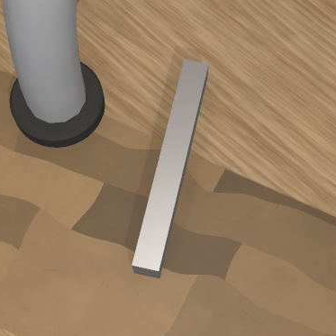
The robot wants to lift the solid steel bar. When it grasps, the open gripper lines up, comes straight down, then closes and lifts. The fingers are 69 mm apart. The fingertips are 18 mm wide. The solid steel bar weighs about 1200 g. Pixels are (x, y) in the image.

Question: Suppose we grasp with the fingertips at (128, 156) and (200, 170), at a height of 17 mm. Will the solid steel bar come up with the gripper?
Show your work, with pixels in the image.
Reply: Way in: clear.
The fingers overlap it by 15 mm from their tips.
Width at the pads: 23 mm
Once gripped, the pads press on it head-on.
Weight: about 1200 g
Center of mass: (172, 165), 1 mm horizontally from the middle of where it's gripped
The pads can hold that.
Answer: Yes
